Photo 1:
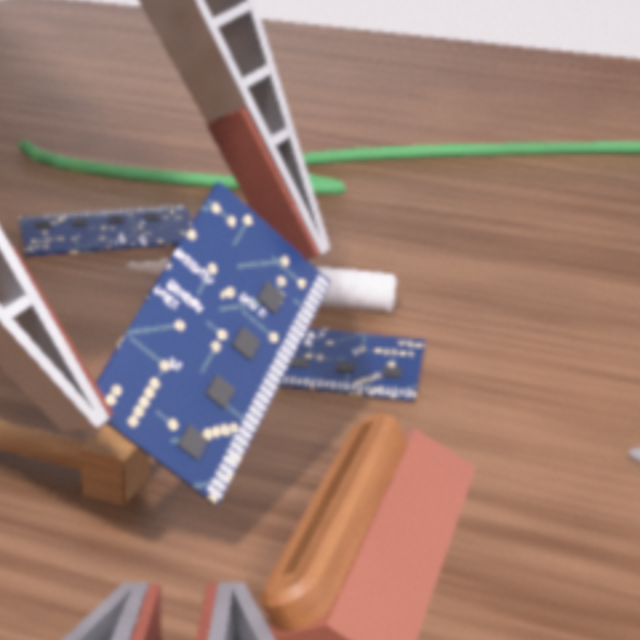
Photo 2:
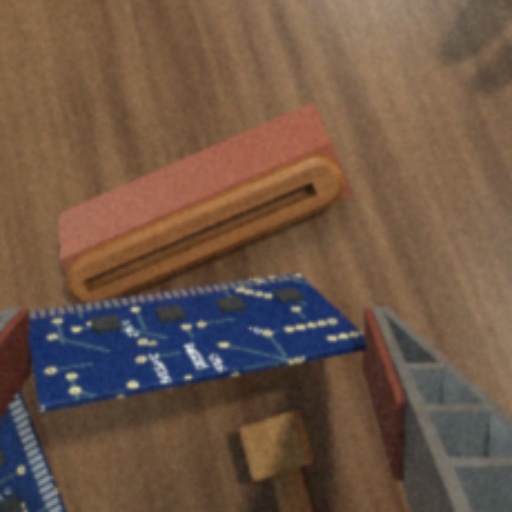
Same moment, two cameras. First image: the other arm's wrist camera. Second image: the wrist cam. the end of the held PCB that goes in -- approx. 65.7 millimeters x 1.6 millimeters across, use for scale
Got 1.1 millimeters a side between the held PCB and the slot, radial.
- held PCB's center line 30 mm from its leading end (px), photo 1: (182,309)
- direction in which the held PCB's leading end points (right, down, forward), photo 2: [-0.36, -0.24, 0.90]
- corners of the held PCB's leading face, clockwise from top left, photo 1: (325,286), (329,285), (220,500), (216,500)

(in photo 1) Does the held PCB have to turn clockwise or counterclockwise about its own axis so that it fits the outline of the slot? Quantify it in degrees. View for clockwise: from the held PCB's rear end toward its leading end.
counterclockwise, 24°

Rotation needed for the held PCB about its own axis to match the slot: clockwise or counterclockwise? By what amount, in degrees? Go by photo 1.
counterclockwise, 24°
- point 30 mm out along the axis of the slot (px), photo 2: (187,274)
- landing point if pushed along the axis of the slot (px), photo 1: (327,479)
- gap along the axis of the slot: 26.5 mm

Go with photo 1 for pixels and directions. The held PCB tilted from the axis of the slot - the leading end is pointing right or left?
right
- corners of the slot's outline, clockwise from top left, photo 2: (82,280), (311,181), (317,194), (88,293)
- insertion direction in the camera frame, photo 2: [0.00, -0.17, 0.99]
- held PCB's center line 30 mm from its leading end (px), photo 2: (206,354)

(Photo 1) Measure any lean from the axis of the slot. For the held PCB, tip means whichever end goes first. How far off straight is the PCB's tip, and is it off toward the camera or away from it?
9°, away from the camera

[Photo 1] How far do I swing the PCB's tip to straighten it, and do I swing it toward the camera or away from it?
9°, toward the camera
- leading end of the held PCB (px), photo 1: (276,387)
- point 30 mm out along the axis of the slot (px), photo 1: (273,382)

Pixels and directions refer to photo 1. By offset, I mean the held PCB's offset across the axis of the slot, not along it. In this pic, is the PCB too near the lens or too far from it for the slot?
Too far

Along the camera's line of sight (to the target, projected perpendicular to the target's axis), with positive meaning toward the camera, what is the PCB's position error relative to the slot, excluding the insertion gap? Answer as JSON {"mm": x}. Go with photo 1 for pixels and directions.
{"mm": -7.5}
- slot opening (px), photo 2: (198,238)
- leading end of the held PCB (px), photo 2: (169,293)
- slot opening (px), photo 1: (332,490)
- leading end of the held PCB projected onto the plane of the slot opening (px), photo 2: (182,259)

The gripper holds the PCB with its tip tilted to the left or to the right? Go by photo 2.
The tip is tilted to the left.

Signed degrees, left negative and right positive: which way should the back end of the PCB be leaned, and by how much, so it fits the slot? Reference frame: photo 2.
-22°
